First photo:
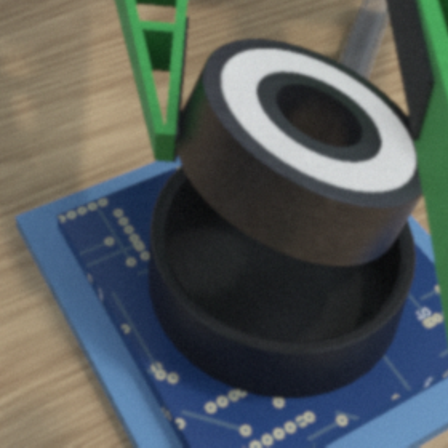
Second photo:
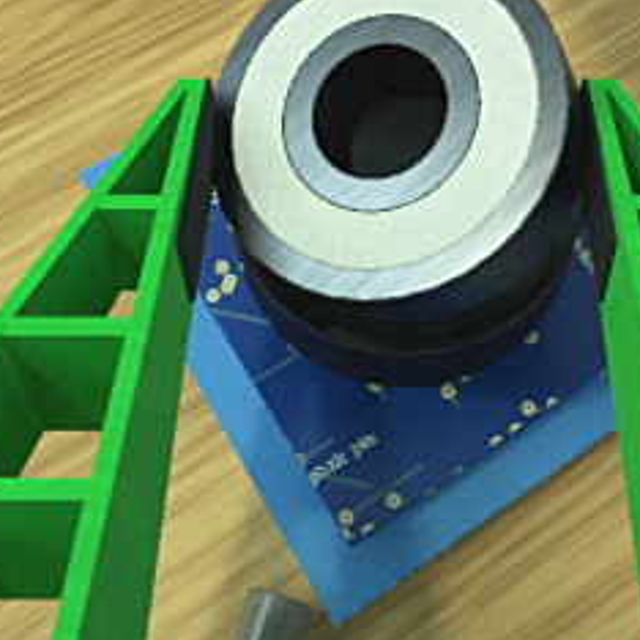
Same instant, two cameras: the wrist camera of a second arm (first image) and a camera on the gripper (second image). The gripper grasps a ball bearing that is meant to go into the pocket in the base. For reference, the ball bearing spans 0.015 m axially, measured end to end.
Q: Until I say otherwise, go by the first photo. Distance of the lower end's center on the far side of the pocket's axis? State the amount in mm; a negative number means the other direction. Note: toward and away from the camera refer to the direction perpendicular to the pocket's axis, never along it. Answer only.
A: 2.5
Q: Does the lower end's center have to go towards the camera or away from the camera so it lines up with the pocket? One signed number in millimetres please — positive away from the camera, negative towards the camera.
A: -2.5
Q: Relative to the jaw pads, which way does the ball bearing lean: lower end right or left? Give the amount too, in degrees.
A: left, 17.7°
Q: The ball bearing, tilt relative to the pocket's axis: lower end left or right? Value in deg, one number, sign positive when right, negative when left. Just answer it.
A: -16.3
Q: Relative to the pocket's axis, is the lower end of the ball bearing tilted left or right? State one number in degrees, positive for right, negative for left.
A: -16.3
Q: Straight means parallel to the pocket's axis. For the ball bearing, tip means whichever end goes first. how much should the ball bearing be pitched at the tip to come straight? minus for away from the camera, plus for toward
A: -13.2°
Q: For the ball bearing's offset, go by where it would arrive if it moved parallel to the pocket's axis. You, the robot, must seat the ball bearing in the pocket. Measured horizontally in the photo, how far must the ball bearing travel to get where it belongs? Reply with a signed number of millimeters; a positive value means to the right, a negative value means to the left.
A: +1.2 mm
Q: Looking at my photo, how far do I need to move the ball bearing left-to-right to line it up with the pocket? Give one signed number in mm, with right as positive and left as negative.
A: +1.2 mm
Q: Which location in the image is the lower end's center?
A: [287, 171]
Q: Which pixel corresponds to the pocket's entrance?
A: [282, 232]
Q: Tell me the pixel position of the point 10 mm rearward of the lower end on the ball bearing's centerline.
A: [309, 132]
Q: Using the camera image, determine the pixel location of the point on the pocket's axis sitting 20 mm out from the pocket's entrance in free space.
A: [294, 165]
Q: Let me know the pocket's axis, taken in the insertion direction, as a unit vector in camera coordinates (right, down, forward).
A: [-0.05, 0.79, 0.61]
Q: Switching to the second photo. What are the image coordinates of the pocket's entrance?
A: [405, 180]
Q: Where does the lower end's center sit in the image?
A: [412, 146]
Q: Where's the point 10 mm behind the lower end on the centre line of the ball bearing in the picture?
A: [389, 122]
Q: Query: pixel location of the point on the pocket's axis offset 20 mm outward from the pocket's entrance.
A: [407, 110]
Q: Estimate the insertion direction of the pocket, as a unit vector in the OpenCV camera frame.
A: [-0.01, 0.51, 0.86]
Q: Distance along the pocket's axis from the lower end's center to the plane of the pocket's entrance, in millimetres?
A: 15.1 mm
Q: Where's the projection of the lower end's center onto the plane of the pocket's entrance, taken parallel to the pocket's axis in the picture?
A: [410, 196]
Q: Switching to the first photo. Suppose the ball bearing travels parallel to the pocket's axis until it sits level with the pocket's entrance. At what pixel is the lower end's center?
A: [278, 221]
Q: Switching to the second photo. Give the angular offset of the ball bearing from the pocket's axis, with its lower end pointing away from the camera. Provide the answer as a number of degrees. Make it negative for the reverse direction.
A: 11.3
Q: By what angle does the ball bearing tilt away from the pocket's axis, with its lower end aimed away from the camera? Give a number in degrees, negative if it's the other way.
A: 11.3
